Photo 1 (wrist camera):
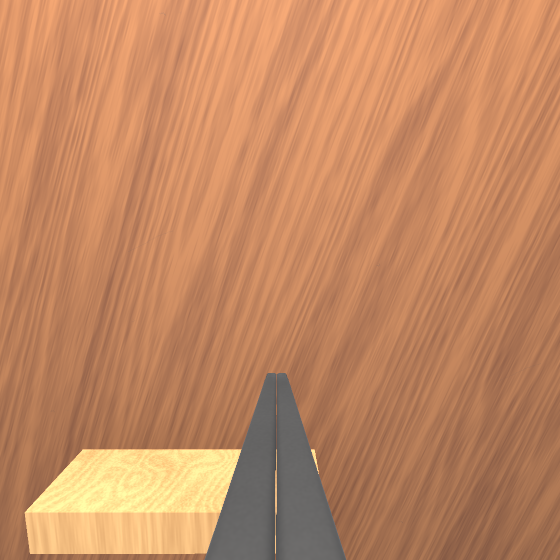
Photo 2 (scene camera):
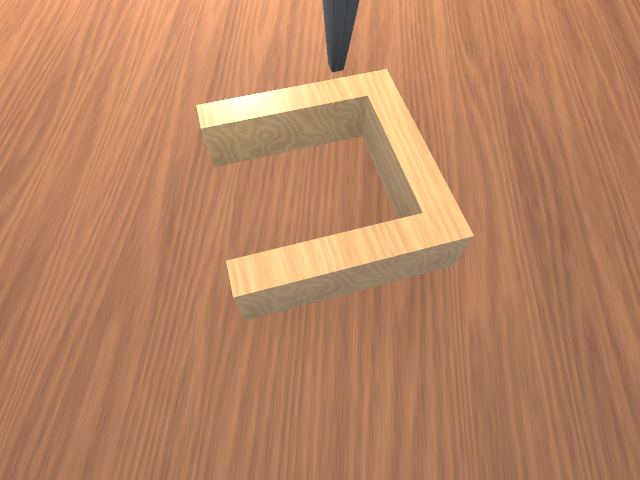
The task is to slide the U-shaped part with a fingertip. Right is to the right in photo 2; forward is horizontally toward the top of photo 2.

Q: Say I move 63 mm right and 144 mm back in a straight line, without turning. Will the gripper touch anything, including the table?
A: Yes
